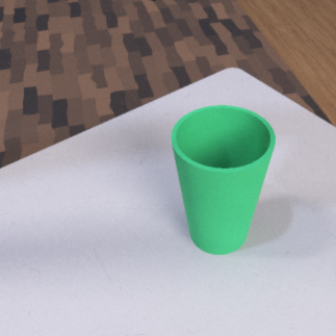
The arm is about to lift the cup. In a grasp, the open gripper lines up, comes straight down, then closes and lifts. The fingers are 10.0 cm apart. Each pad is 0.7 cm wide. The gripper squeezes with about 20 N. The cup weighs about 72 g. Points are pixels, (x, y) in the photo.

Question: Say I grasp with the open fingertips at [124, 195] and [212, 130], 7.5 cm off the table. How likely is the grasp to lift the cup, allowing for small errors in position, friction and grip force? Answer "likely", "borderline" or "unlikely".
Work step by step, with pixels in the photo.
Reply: Way in: clear.
The fingers overlap it by 3.5 cm from their tips.
They only catch its edge, so the first finger pushes it aside.
Answer: unlikely
